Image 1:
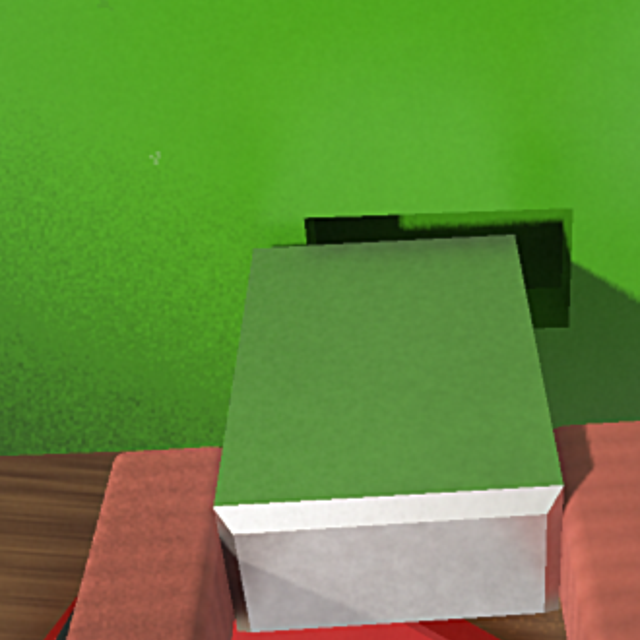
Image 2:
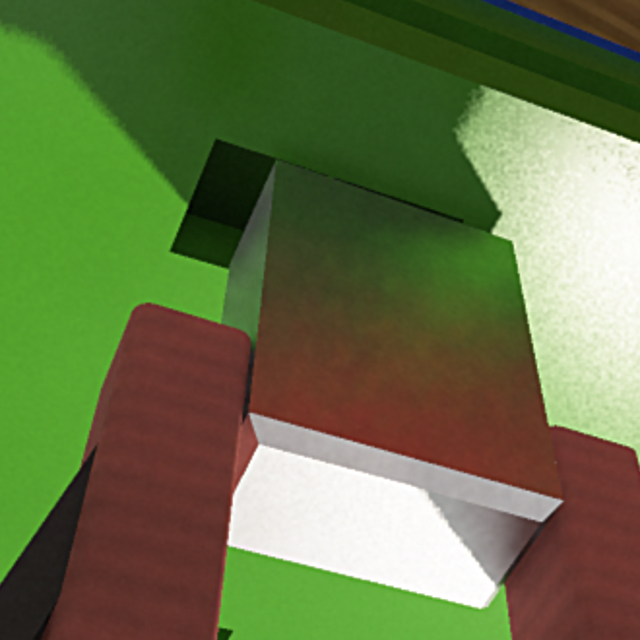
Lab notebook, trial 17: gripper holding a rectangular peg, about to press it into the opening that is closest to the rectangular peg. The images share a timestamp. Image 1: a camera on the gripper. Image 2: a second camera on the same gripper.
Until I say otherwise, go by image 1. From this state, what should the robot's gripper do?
Shift the rectangular peg 4.6 mm right and 1.3 mm toward the camera. Then guide it straight in.
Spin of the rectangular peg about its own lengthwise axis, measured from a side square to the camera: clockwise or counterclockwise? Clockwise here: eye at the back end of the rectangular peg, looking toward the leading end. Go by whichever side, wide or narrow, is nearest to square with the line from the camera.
counterclockwise
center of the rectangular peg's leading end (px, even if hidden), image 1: [388, 290]
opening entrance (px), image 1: [440, 274]
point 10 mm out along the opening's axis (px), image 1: [443, 343]
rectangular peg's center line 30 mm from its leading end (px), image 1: [394, 547]
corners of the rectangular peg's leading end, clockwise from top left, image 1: [270, 252], [499, 239], [499, 326], [281, 338]
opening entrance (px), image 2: [317, 235]
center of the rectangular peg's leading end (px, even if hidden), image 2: [371, 244]
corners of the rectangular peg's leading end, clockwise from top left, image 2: [285, 167], [493, 239], [449, 315], [248, 250]
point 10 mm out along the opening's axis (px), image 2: [317, 308]
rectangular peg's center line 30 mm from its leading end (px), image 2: [376, 504]
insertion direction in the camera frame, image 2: [-0.09, -0.56, 0.82]
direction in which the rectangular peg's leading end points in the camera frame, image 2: [-0.06, -0.54, 0.84]
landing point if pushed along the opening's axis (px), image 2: [371, 241]
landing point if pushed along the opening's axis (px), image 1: [388, 287]
